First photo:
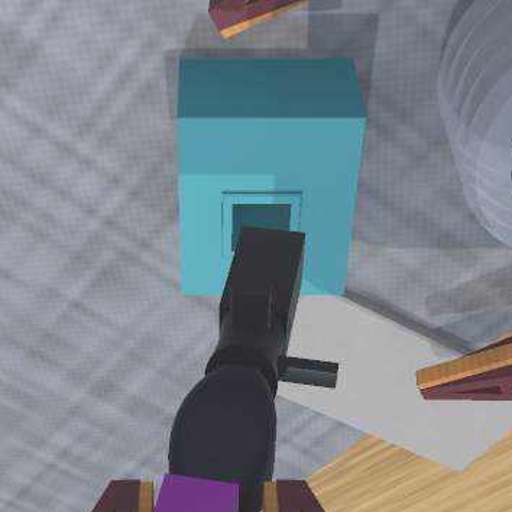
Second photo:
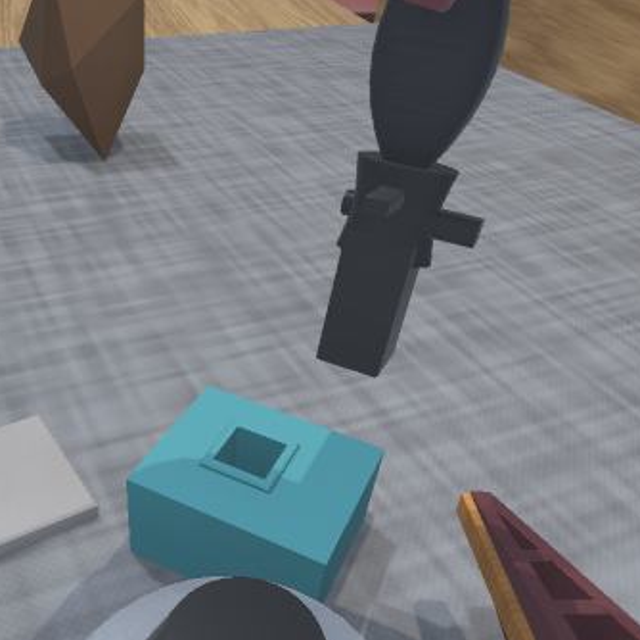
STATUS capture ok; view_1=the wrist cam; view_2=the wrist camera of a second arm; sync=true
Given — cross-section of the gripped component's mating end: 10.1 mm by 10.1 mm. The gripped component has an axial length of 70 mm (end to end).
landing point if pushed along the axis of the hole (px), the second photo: (326, 482)
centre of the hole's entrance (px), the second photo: (250, 451)
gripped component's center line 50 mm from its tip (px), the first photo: (213, 491)
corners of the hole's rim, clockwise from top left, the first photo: (232, 203), (291, 203), (288, 251), (231, 251)
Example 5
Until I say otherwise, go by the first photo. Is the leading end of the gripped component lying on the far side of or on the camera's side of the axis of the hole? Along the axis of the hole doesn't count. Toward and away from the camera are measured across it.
camera's side
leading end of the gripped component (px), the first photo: (272, 253)
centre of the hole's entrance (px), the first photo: (260, 228)
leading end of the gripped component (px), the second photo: (354, 358)
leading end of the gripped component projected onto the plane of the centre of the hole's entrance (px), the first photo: (265, 154)
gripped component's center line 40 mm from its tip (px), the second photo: (429, 80)
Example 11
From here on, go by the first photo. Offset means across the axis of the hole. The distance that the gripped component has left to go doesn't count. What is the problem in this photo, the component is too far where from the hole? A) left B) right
B
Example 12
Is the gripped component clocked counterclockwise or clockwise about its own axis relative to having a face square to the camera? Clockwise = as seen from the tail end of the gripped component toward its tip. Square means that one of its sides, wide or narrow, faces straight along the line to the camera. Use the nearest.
counterclockwise
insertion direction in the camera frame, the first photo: [0.00, -0.73, 0.69]
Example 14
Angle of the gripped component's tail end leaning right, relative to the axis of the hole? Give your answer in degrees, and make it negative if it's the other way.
-11
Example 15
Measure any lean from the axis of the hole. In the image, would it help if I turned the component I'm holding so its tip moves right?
No
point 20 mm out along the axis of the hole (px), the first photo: (264, 295)
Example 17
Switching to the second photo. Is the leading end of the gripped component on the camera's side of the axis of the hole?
yes
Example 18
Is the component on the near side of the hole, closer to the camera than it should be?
Yes
